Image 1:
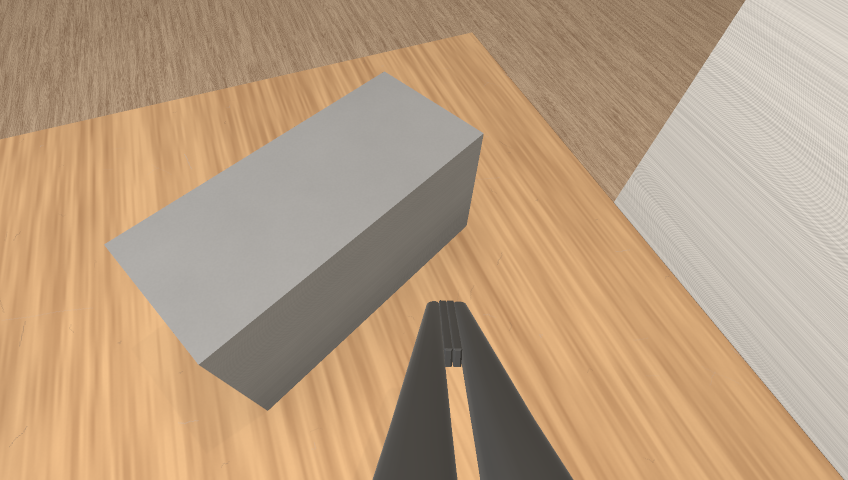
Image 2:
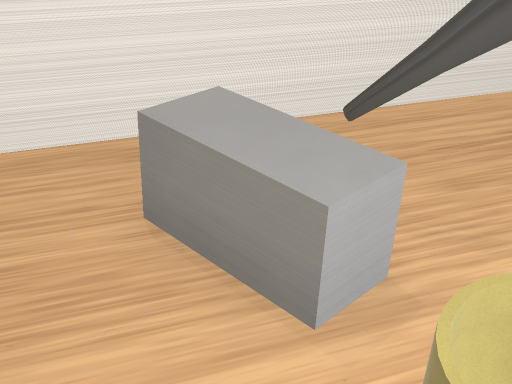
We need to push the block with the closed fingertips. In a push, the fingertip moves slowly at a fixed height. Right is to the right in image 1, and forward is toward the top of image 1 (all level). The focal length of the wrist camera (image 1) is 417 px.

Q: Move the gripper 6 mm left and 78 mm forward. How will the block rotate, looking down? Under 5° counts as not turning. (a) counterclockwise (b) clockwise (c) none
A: a
